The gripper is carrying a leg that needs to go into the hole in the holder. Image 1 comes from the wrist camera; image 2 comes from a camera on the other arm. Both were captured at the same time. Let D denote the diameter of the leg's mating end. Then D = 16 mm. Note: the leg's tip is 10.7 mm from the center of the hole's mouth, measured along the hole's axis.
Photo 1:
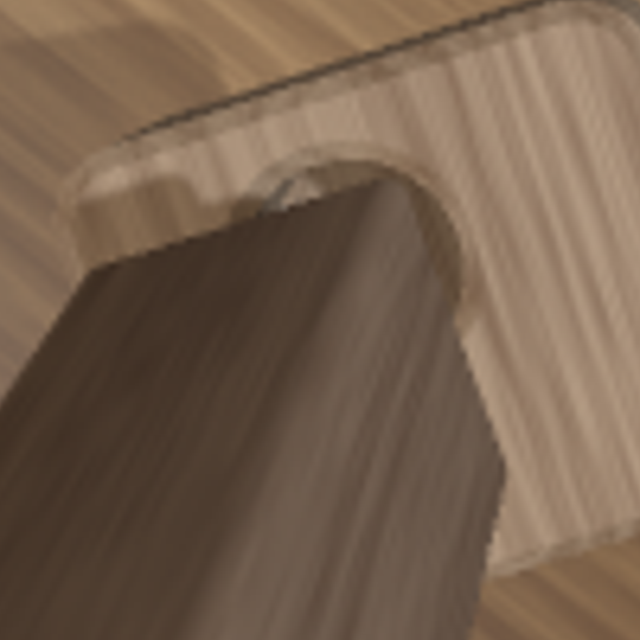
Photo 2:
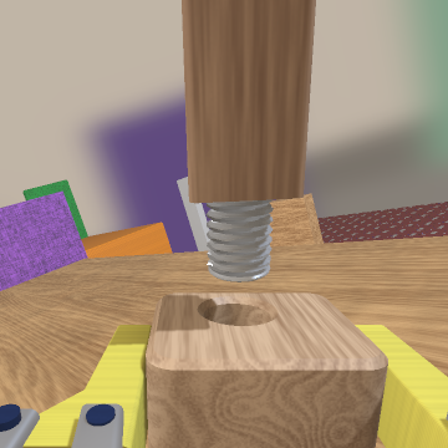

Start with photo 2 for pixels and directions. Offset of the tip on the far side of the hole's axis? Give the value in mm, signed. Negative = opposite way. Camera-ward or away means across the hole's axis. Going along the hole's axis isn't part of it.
-0.1
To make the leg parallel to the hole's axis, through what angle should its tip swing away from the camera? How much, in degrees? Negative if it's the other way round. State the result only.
-8
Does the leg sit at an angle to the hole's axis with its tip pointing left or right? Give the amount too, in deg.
Right, 2°
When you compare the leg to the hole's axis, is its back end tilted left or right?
Left
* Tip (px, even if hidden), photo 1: (333, 295)
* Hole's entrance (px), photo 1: (351, 273)
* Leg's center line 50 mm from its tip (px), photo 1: (227, 541)
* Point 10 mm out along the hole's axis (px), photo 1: (334, 292)
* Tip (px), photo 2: (238, 270)
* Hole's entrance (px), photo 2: (237, 309)
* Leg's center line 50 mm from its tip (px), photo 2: (240, 43)
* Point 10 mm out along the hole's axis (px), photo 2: (238, 272)
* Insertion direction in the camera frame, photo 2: [0.00, 0.97, 0.25]
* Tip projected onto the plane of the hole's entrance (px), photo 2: (237, 309)
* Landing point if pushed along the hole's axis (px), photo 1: (351, 274)
